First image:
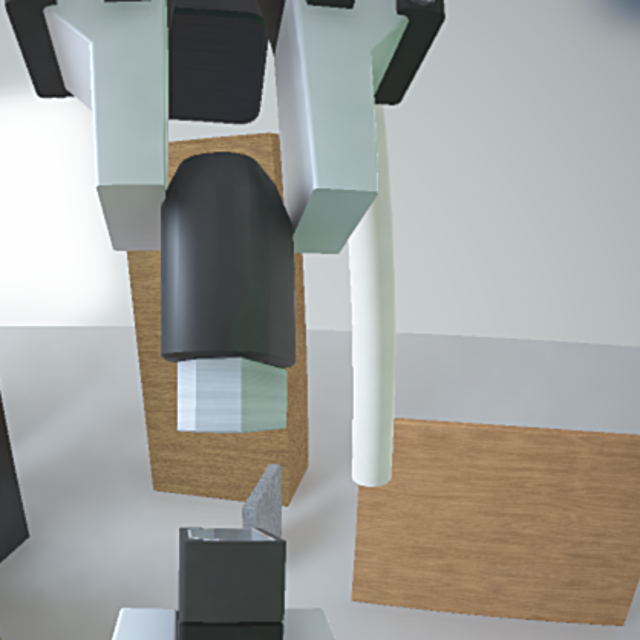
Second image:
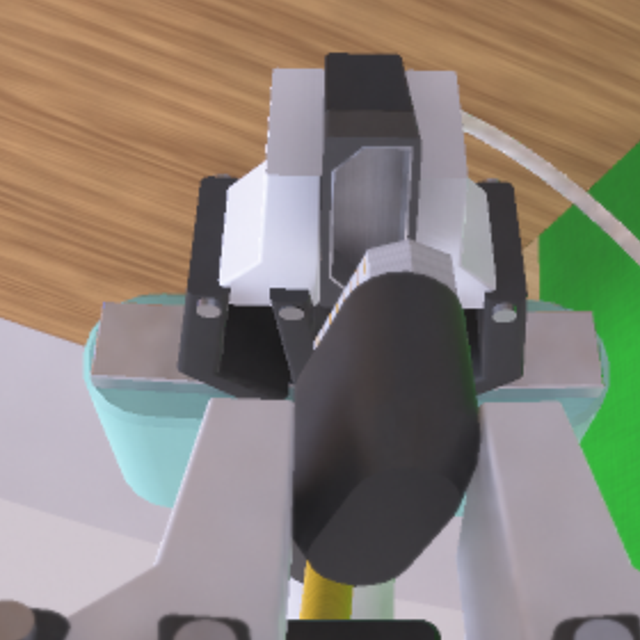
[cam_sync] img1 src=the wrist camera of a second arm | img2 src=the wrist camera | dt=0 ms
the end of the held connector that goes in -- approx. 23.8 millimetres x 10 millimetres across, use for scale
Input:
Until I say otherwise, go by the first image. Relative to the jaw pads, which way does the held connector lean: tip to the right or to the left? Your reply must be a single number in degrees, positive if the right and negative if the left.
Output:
0
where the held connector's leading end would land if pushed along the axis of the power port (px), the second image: (371, 253)
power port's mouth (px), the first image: (226, 533)
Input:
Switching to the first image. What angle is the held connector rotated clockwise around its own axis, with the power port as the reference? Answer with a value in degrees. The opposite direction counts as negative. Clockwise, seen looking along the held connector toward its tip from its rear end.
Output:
23
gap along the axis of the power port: 15.0 mm
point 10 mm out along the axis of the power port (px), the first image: (226, 466)
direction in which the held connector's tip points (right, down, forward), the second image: [0.08, -0.46, 0.89]
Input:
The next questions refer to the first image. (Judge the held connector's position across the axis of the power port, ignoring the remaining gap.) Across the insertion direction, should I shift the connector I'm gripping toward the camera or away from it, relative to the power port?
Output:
I should shift it away from the camera.
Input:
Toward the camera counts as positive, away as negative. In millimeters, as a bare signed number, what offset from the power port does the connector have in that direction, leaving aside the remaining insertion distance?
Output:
4.4
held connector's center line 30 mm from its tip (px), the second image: (380, 479)
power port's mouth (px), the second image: (369, 226)
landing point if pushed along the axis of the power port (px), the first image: (231, 536)
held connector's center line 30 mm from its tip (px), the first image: (231, 223)
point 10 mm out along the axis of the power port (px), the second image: (371, 260)
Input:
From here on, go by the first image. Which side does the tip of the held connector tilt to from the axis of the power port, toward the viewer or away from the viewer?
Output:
away
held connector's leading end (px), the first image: (232, 430)
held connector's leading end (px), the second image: (374, 308)
